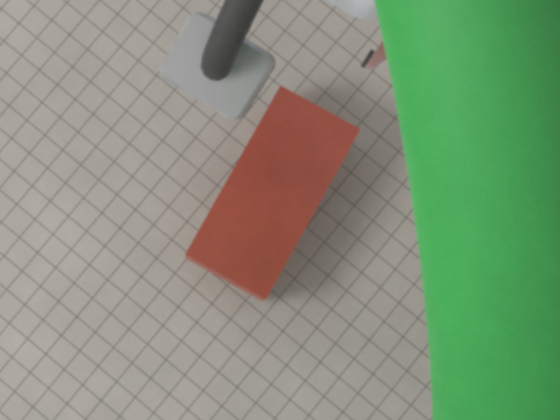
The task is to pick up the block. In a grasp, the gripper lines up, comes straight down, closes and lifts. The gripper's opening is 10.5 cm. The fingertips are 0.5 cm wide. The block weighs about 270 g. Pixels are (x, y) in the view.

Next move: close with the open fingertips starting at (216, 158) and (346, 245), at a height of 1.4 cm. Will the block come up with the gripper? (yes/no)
yes
